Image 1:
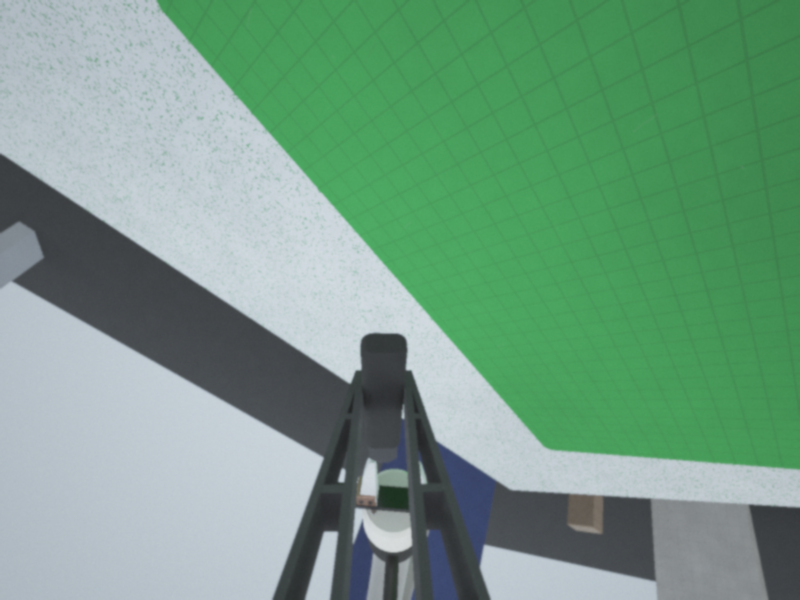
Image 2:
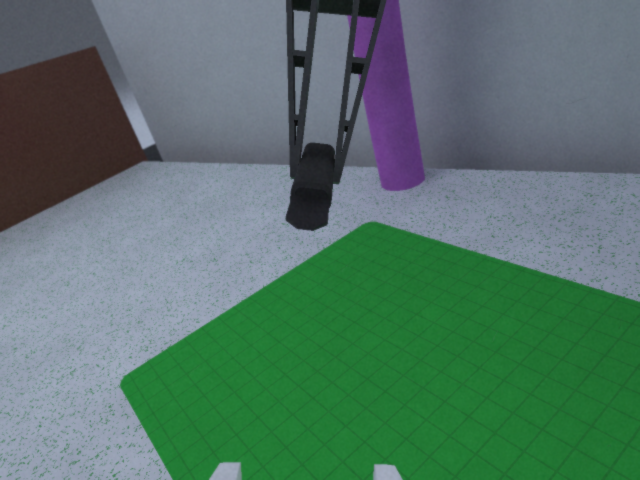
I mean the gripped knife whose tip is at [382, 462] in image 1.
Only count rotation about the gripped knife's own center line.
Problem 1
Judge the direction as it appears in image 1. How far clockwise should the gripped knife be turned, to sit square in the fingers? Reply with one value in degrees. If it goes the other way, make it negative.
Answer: 0

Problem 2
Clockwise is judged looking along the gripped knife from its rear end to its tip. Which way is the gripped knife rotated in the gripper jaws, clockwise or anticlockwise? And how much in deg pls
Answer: 0°

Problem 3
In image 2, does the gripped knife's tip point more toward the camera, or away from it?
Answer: toward
